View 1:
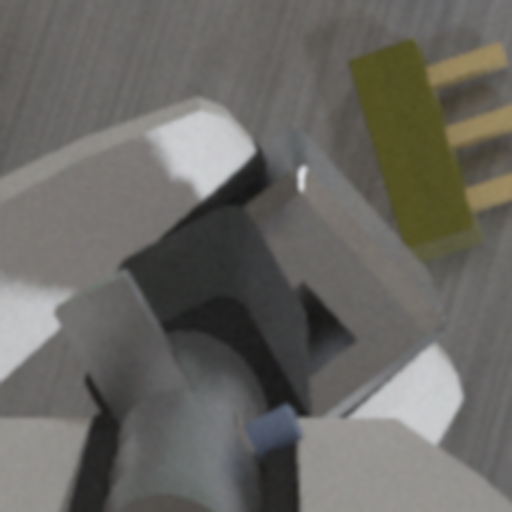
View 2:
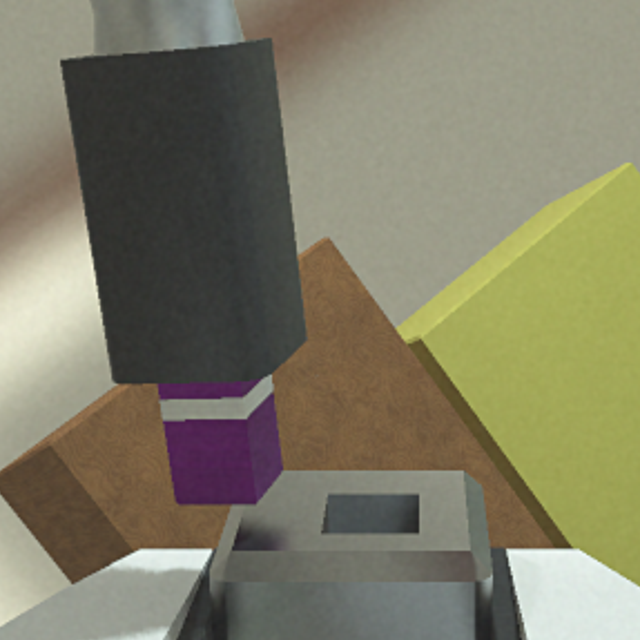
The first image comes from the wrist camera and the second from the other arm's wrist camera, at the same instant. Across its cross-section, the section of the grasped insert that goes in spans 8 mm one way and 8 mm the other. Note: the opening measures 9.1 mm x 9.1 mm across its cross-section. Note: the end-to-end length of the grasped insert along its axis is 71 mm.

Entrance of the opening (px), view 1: (298, 336)
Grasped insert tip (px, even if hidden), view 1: (215, 259)
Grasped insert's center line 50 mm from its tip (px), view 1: (194, 450)
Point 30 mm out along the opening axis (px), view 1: (315, 472)
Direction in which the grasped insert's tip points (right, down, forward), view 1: [0.03, -0.22, 0.98]
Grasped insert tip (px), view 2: (231, 489)
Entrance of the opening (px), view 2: (371, 513)
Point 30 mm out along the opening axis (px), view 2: (368, 202)
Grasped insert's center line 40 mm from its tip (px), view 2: (170, 57)
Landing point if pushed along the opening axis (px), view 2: (232, 514)
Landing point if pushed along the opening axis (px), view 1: (215, 250)
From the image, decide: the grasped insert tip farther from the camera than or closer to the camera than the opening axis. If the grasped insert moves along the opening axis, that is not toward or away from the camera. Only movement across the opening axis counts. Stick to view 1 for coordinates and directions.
Closer
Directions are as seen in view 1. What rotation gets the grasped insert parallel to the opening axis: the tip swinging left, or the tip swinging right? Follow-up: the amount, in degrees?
Left, 2°
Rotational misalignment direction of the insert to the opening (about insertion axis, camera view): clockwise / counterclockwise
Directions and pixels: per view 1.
clockwise
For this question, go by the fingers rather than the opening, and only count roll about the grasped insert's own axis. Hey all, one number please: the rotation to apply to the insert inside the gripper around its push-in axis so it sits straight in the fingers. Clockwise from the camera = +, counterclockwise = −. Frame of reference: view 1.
28°
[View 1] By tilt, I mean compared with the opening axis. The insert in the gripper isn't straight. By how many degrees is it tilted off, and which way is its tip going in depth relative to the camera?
5°, tip away from the camera
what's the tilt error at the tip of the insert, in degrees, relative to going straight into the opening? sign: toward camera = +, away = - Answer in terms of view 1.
-5°
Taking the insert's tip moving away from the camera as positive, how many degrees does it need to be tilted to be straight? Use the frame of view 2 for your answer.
2°
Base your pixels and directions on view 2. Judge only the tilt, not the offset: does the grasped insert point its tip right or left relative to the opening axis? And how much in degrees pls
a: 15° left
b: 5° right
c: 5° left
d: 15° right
b
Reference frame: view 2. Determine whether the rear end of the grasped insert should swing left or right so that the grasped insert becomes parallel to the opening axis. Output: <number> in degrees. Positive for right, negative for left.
5
